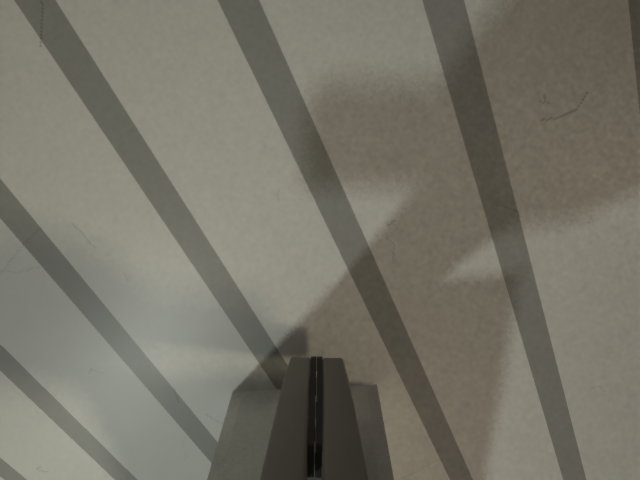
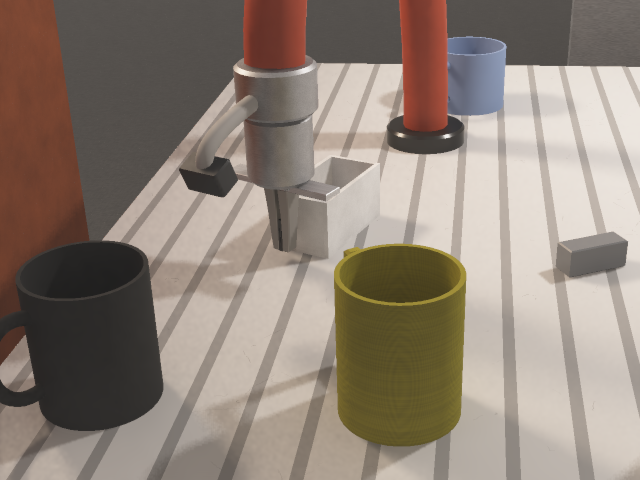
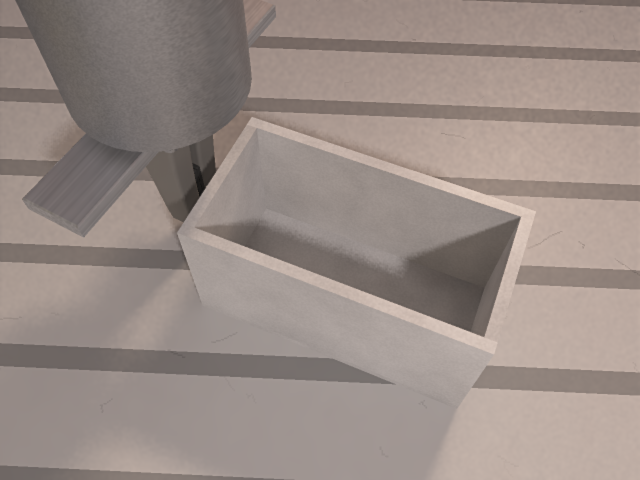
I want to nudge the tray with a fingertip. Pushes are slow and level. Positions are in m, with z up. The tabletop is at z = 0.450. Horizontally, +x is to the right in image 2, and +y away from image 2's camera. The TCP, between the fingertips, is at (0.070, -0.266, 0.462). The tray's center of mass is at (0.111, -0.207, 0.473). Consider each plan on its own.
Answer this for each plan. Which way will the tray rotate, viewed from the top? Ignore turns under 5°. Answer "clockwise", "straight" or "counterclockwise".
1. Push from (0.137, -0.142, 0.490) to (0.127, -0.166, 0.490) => straight
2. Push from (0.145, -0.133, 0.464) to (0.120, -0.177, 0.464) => straight
